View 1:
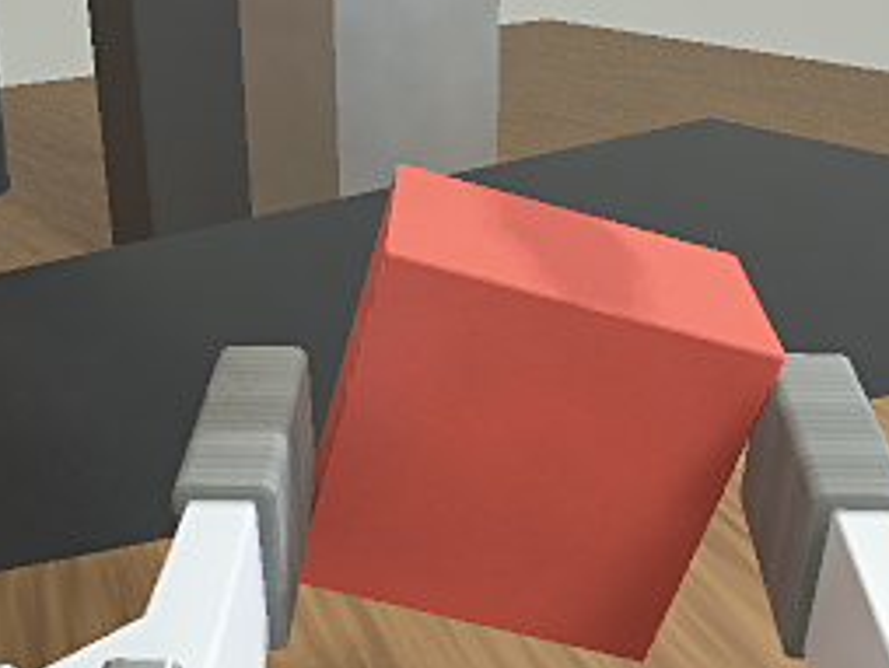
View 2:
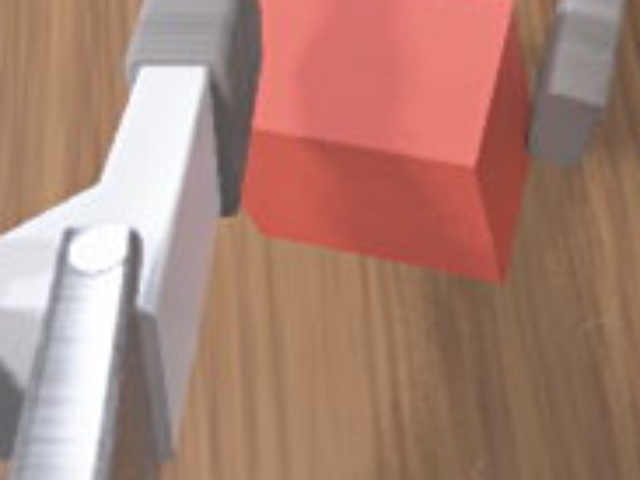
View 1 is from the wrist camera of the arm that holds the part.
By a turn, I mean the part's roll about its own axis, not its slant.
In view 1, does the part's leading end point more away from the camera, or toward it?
away
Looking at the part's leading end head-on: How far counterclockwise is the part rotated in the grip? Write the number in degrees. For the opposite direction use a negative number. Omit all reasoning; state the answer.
15.7
